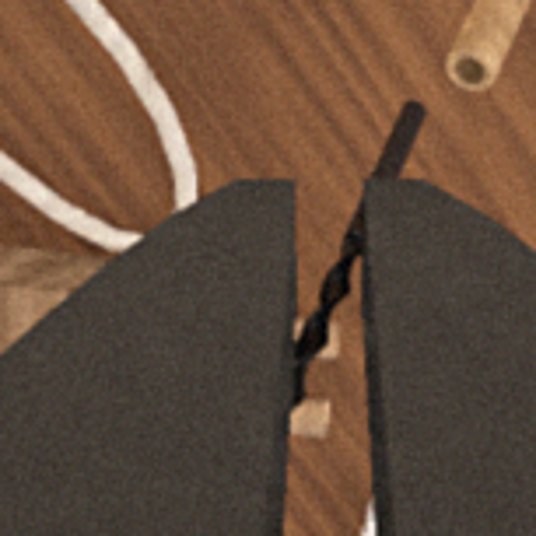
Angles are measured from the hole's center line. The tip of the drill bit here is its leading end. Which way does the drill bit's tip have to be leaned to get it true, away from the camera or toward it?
Toward
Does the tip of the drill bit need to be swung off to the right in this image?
Yes.
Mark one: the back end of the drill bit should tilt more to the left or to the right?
left
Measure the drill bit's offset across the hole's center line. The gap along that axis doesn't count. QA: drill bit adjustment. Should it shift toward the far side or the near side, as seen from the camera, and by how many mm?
Near side, 2 mm
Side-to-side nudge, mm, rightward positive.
4 mm
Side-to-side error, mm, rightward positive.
-4 mm
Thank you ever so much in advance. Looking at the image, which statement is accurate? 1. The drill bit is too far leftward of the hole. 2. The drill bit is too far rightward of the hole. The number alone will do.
1
